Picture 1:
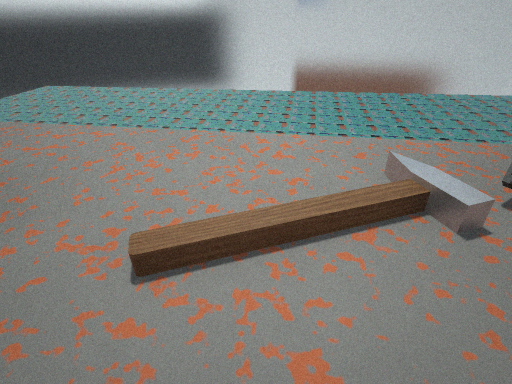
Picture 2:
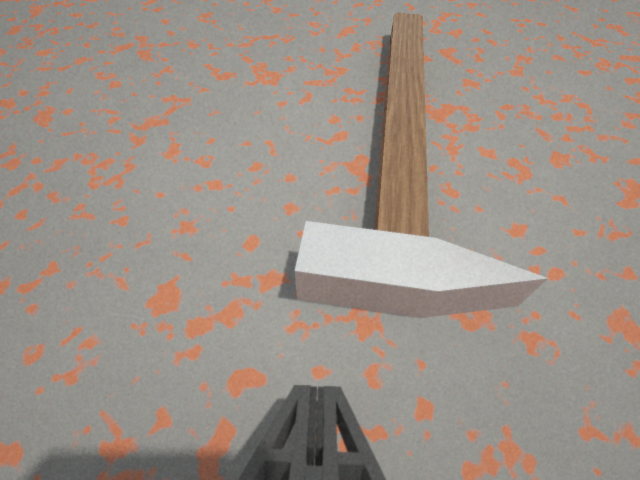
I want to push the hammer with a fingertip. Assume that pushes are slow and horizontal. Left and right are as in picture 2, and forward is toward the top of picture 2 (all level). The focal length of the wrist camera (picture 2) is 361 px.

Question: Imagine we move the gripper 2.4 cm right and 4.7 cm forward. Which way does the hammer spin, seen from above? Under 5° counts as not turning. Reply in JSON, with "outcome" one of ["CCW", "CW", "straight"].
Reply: {"outcome": "straight"}

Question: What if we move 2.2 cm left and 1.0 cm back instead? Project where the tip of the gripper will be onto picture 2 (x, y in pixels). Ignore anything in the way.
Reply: (233, 432)

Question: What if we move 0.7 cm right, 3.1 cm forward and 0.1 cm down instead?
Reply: (338, 296)

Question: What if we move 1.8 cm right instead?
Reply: (380, 394)
